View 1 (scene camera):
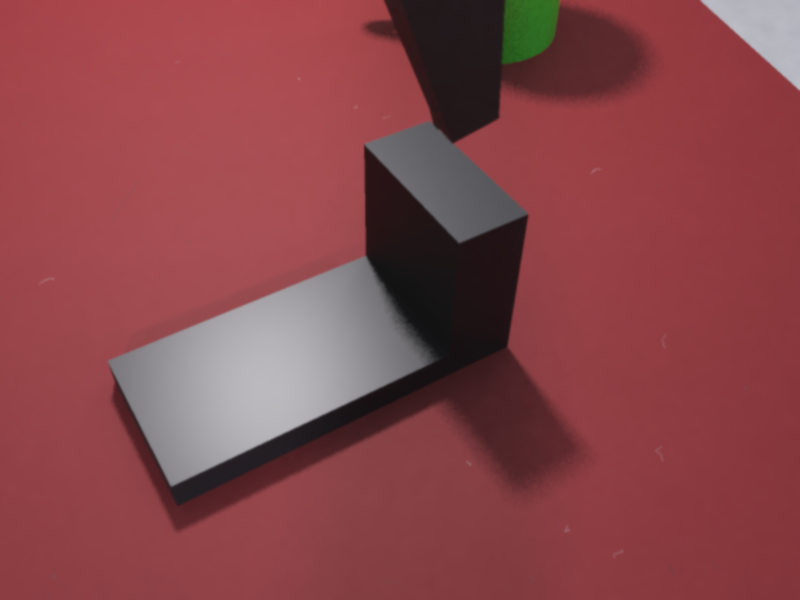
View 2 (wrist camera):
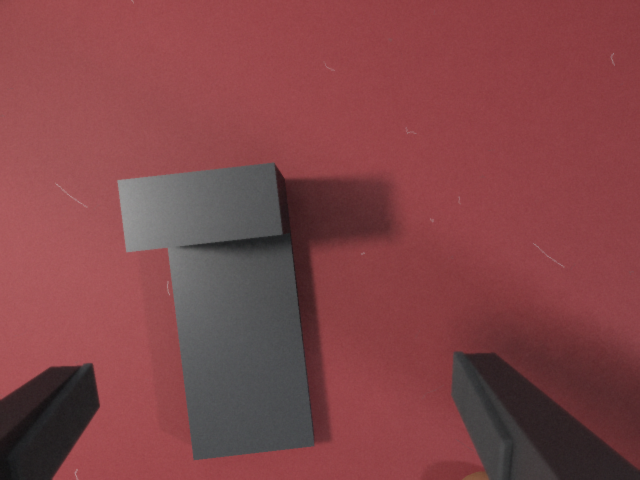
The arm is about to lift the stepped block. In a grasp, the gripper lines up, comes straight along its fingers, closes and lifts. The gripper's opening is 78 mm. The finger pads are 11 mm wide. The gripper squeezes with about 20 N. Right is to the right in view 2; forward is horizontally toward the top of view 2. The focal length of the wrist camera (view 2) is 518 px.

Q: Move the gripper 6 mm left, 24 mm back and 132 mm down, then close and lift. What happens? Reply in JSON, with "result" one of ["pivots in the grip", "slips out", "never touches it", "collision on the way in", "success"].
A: {"result": "never touches it"}

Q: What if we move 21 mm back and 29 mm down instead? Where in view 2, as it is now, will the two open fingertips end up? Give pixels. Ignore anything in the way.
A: (142, 426) and (423, 417)
